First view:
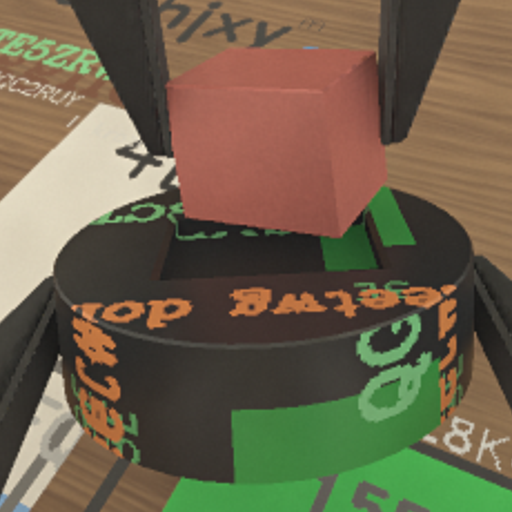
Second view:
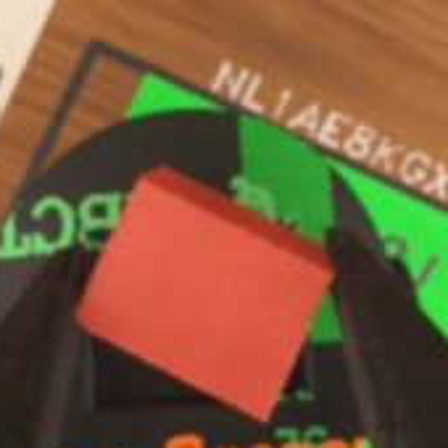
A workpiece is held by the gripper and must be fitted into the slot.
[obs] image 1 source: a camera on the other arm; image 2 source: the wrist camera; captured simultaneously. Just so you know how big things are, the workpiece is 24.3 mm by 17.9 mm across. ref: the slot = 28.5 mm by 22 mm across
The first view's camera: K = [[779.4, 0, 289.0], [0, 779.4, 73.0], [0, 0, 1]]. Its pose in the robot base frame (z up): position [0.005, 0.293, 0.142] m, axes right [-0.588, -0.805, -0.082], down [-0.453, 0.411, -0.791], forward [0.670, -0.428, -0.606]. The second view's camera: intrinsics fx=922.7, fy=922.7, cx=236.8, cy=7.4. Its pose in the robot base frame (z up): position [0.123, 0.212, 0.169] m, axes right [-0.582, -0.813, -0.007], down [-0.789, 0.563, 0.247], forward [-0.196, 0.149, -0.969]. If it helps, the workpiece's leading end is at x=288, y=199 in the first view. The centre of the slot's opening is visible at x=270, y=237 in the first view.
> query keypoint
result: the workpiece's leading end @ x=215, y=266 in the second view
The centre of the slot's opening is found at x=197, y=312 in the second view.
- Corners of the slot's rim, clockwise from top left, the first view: x=176, y=214, x=362, y=205, x=384, y=266, x=157, y=277
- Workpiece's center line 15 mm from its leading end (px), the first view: x=274, y=103
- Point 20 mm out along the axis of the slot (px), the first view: x=264, y=97
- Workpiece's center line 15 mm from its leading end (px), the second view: x=205, y=287
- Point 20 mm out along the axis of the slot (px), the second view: x=195, y=330
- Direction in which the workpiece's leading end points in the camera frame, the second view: [0.05, 0.11, 0.99]
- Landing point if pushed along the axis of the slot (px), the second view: x=215, y=265
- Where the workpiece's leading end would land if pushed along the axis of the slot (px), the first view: x=289, y=220
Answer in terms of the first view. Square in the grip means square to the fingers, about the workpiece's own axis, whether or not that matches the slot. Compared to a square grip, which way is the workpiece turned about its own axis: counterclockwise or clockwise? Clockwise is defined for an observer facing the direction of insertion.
Clockwise
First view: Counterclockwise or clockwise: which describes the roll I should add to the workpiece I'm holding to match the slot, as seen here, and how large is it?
Counterclockwise, 29°.
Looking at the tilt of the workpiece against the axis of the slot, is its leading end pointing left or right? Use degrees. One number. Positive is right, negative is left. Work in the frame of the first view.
5
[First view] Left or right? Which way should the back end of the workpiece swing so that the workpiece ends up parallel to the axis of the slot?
Right
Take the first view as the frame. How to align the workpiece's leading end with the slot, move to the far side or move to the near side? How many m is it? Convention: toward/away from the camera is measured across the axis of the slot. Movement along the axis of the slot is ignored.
0.0061 m to the near side
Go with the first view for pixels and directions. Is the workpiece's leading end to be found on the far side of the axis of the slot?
Yes
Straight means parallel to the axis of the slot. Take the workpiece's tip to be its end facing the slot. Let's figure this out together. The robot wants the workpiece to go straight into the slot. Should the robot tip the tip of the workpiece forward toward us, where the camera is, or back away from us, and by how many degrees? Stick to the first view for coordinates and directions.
Forward toward us, 6 degrees.
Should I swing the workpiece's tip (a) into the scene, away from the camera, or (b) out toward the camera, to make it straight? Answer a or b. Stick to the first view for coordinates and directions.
b
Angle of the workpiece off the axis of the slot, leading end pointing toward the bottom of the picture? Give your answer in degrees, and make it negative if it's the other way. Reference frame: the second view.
-7
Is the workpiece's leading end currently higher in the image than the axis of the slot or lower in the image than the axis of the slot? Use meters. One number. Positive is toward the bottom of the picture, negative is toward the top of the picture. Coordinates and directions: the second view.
-0.0062
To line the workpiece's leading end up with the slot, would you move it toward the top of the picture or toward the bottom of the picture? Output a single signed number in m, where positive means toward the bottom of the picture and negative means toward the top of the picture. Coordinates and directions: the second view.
0.0062
